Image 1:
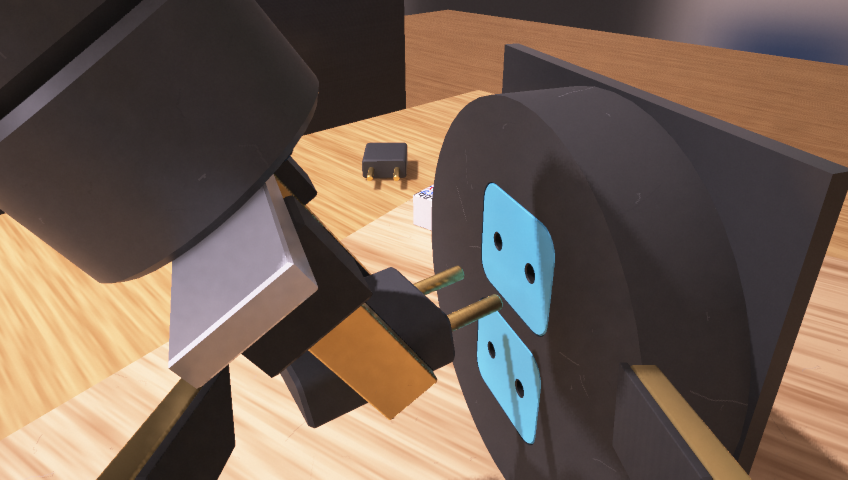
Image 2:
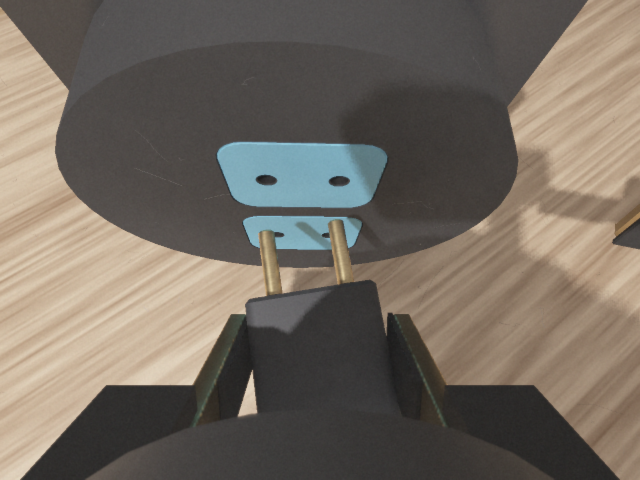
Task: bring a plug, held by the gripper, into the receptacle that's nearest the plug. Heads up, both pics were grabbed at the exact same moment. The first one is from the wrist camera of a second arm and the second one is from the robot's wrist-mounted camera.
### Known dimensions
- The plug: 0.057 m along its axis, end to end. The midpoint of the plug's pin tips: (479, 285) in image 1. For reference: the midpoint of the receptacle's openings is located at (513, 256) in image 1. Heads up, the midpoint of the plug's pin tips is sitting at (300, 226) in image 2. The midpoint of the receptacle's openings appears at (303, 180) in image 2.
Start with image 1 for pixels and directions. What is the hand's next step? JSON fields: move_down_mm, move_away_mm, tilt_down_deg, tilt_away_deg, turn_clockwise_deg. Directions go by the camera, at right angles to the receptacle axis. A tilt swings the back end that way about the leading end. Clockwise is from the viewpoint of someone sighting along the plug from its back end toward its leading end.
{"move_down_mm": -6.1, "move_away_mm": -4.7, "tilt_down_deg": -11, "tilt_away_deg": 3, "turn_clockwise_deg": 3}
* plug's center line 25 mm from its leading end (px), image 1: (399, 320)
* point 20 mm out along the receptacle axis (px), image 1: (445, 269)
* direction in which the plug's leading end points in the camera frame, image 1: [0.87, -0.34, 0.36]
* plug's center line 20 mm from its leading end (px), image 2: (311, 299)
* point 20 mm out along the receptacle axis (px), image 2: (302, 253)
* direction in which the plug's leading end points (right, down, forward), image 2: [-0.16, -0.96, 0.22]
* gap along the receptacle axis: 9.6 mm
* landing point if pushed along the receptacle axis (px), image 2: (301, 194)
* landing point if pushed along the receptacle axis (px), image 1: (510, 279)

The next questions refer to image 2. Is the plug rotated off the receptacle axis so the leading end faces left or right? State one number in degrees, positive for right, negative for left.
-9

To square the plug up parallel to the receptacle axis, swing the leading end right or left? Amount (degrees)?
9° right

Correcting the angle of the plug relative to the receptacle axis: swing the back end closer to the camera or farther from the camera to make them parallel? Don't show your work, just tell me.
closer

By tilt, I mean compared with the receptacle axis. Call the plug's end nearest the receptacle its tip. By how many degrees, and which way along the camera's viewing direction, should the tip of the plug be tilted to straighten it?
7° away from the camera
